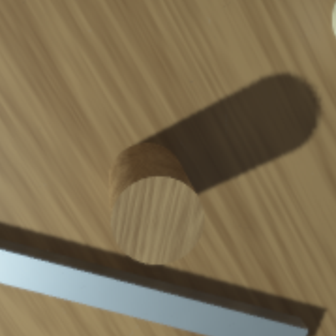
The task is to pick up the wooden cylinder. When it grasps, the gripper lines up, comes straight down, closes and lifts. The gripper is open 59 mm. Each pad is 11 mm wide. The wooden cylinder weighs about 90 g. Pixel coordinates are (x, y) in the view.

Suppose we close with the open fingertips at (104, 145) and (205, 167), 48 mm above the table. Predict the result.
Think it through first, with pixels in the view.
Way in: clear.
The fingers overlap it by 30 mm from their tips.
They only catch its edge, so the first finger pushes it aside.
Answer: A finger catches its edge, and pushes it aside.
